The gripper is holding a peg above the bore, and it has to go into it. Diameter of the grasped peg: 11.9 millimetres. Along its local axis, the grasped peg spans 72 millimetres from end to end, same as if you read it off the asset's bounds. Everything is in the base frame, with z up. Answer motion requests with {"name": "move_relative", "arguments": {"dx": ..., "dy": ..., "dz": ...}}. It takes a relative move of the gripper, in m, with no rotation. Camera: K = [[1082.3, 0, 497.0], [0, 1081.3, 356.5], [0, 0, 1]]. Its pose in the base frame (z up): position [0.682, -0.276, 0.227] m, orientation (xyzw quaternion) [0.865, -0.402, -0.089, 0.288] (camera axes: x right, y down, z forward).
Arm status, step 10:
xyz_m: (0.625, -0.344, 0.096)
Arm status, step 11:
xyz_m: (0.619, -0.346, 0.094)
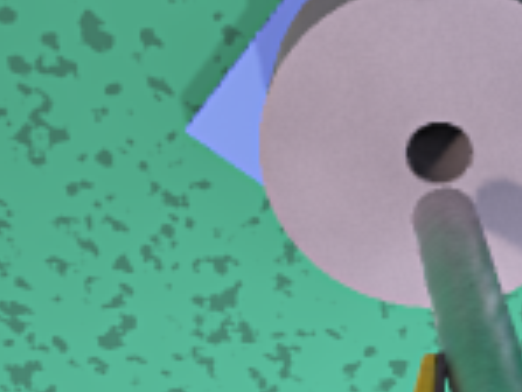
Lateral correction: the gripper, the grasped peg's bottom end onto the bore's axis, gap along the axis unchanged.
{"name": "move_relative", "arguments": {"dx": 0.003, "dy": 0.002, "dz": 0.000}}
